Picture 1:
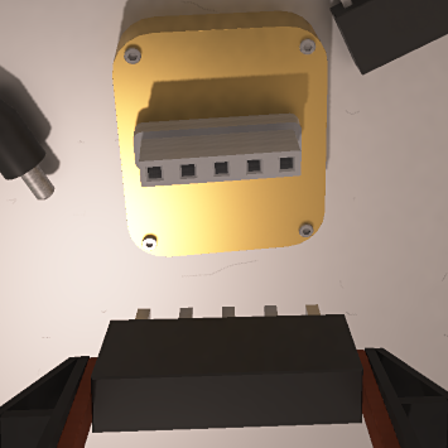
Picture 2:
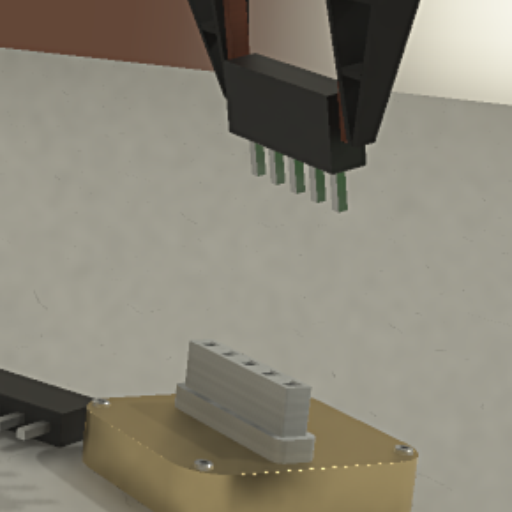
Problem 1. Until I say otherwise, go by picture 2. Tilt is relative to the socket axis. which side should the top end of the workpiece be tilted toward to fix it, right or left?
right
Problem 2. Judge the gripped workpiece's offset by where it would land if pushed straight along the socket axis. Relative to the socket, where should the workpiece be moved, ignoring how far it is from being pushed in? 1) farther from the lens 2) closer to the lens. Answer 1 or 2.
2
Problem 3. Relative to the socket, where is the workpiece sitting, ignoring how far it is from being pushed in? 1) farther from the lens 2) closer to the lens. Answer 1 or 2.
1
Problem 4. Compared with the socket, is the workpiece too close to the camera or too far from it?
Too far
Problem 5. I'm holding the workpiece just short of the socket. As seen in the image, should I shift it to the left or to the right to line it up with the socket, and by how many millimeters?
To the left, 7.0 mm
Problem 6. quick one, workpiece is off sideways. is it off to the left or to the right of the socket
to the right
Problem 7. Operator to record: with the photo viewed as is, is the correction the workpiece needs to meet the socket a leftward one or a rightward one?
Leftward
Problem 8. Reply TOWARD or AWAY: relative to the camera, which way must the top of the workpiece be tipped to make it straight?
AWAY
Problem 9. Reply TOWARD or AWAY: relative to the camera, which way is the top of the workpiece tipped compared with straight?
TOWARD
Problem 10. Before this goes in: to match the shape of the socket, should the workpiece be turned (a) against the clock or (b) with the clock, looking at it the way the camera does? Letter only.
a
